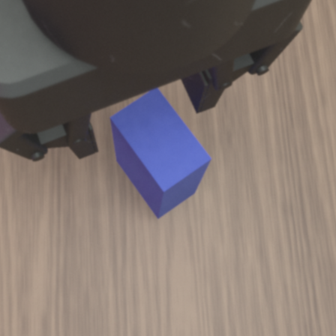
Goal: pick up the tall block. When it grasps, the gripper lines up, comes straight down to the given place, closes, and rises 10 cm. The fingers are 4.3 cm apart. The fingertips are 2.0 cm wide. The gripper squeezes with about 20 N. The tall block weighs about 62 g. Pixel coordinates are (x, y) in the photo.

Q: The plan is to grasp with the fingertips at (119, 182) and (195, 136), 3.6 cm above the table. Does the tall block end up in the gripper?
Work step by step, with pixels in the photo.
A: Way in: clear.
The fingers overlap it by 3.6 cm from their tips.
Width at the pads: 2.5 cm
Once gripped, the pads press on it head-on.
Weight: about 62 g
Center of mass: (157, 160), 0.0 cm horizontally from the middle of where it's gripped
The pads can hold that.
Answer: Yes.
